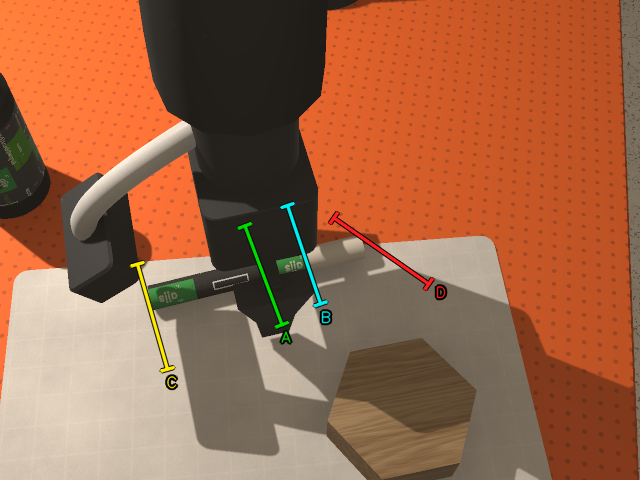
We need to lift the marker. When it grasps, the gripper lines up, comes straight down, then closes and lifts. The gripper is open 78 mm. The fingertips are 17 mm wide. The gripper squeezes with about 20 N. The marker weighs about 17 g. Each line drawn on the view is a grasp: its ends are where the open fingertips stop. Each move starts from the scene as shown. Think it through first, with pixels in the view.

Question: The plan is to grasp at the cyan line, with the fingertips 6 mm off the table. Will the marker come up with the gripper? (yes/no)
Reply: Open fingertips: (287, 205) and (320, 303)
Way in: clear.
The fingers overlap it by 10 mm from their tips.
Width at the pads: 16 mm
Once gripped, the pads press on it head-on.
Weight: about 17 g
Center of mass: (258, 271), 31 mm horizontally from the middle of where it's gripped
The pads can hold that.
Answer: yes

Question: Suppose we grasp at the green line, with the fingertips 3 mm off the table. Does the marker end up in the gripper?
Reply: Open fingertips: (244, 225) and (282, 324)
Way in: clear.
The fingers overlap it by 13 mm from their tips.
Width at the pads: 16 mm
Once gripped, the pads press on it head-on.
Weight: about 17 g
Center of mass: (258, 271), 3 mm horizontally from the middle of where it's gripped
The pads can hold that.
Answer: Yes

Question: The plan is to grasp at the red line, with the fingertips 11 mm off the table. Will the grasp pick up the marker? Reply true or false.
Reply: Open fingertips: (333, 217) and (428, 284)
Way in: clear.
The fingers overlap it by 6 mm from their tips.
They only catch its edge, so the first finger pushes it aside.
Answer: false
